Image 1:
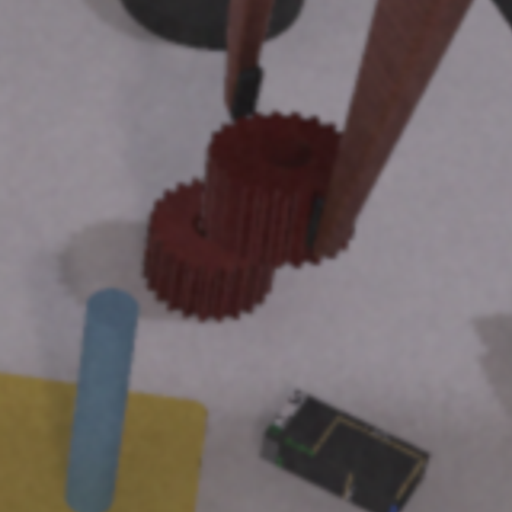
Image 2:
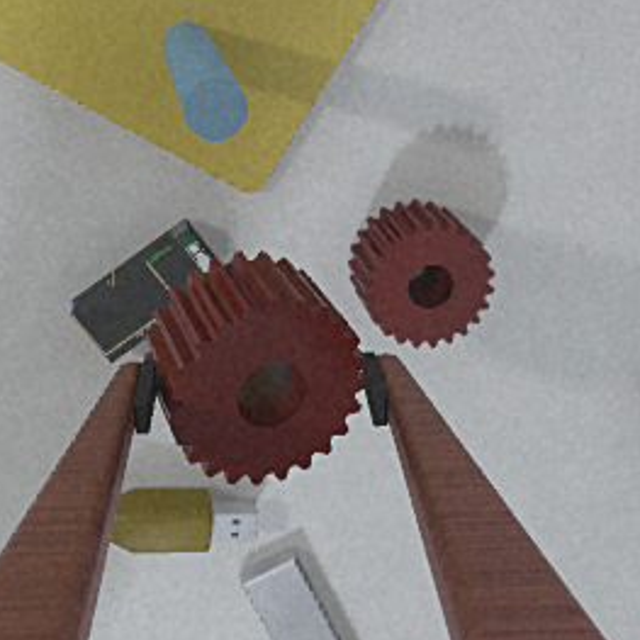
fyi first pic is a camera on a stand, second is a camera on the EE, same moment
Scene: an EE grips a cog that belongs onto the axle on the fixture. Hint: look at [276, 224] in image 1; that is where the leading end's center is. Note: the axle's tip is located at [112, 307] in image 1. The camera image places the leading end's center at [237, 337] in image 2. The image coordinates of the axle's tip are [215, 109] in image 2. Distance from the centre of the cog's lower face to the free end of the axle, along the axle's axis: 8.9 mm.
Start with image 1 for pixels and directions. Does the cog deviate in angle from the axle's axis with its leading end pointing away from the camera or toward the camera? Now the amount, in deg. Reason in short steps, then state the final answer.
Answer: If it were straight, the cog would be seen about 45° from end-on
It's seen about 56° from end-on
Its tail end leans 56 - 45 = 11° away from the camera, so its leading end points toward the camera
Answer: 11° toward
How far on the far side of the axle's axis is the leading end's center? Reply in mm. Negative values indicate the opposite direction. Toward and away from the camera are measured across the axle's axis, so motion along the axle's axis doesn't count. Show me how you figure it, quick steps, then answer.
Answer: Image 1: leading end at [276, 224], axle at [112, 307]
Image 2: leading end at [237, 337], axle at [215, 109]
Let g be the gap along the axis, d the offset away from image 1's camera, and s the offset to the right in image 1
s ≈ 30.6 mm
In image 1 it looks 21.2 mm out along the axis: 0.68 g + 0.73 d - 0.03 s = 21.2
In image 2 it looks -12.9 mm across the axis (right is positive): 0.56 d - 0.83 s = -12.9
Solving: g = 8.6 mm, d = 22.3 mm
Answer: 22.3
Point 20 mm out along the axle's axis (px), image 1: [121, 240]
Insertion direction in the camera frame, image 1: [-0.02, 0.63, 0.78]
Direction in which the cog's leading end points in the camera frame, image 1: [-0.02, 0.77, 0.64]
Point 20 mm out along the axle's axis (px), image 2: [230, 141]
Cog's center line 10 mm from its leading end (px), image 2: [256, 368]
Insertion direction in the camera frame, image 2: [-0.14, -0.23, 0.96]
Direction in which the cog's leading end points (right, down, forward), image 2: [-0.32, -0.29, 0.90]
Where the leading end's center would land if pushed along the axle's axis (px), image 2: [230, 315]
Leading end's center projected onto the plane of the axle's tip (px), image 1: [271, 254]
